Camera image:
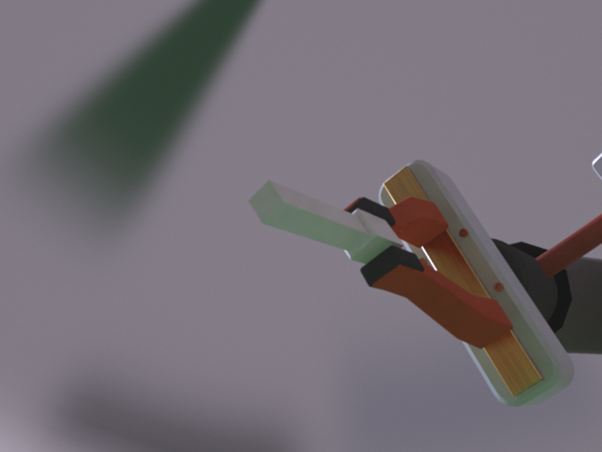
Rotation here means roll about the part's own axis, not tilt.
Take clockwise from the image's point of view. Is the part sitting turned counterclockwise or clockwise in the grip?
counterclockwise
